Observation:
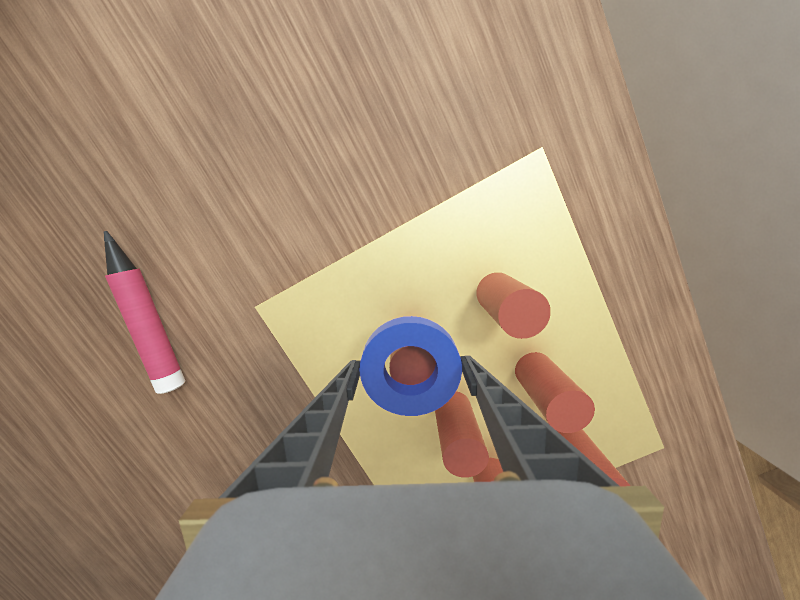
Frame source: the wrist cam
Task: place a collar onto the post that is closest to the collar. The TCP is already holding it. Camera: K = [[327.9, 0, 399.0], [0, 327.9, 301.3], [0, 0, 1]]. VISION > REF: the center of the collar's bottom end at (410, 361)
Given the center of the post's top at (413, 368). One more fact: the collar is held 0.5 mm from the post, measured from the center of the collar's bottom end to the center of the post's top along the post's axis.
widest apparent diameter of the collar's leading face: 96 px
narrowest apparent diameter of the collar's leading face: 88 px
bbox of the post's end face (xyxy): [389, 345, 438, 390]
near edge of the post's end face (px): (412, 345)
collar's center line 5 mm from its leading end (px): (410, 366)
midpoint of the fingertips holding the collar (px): (410, 363)
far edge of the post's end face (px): (415, 390)
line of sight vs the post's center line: 26°
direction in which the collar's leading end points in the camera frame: [0.01, -0.26, 0.97]
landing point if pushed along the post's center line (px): (410, 361)
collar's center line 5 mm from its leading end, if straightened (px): (410, 366)
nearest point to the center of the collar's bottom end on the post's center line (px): (413, 368)

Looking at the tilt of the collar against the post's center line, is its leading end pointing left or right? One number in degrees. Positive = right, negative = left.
0

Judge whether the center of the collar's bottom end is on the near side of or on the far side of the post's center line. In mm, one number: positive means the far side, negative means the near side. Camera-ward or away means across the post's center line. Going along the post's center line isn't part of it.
-4

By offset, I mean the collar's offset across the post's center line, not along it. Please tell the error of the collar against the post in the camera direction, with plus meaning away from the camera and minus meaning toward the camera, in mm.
-4 mm

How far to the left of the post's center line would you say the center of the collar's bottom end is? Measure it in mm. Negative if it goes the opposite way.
2

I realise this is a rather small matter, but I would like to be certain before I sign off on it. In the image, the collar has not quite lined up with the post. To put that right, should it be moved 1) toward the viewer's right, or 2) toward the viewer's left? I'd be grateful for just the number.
1
